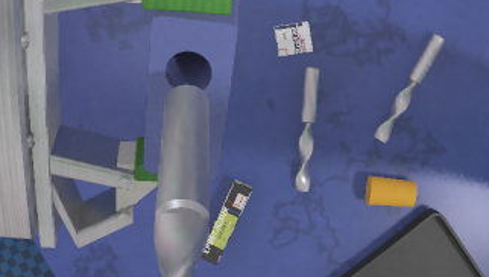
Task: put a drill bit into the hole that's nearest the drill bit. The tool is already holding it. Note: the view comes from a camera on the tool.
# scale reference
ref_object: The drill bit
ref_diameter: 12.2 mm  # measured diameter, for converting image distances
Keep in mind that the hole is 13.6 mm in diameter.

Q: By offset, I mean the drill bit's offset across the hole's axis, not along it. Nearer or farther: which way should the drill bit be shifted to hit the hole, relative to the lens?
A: Nearer
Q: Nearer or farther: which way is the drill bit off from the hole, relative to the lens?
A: Farther
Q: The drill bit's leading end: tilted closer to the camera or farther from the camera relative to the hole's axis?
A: Closer
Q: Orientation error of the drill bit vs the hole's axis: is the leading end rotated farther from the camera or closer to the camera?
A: Closer
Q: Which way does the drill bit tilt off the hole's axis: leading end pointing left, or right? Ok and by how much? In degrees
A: Left, 6 degrees
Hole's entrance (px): (188, 73)
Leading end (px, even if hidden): (186, 100)
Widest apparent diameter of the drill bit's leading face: 35 px
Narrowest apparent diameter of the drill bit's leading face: 28 px
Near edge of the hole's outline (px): (193, 51)
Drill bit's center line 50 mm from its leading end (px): (181, 243)
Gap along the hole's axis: 9.5 mm
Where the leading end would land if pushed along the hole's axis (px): (190, 85)
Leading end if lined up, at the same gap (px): (185, 87)
